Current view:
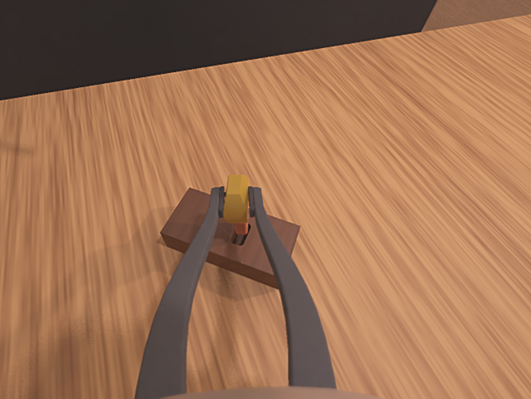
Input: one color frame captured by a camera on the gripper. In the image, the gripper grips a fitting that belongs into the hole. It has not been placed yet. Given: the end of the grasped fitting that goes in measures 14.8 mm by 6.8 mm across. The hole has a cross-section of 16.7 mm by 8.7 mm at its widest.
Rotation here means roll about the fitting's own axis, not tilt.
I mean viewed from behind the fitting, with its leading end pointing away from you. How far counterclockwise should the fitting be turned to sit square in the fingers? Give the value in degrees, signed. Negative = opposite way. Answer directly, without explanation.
5
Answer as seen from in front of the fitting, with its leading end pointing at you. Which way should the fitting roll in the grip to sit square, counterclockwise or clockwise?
clockwise
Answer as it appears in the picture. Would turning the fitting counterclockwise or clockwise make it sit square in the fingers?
counterclockwise
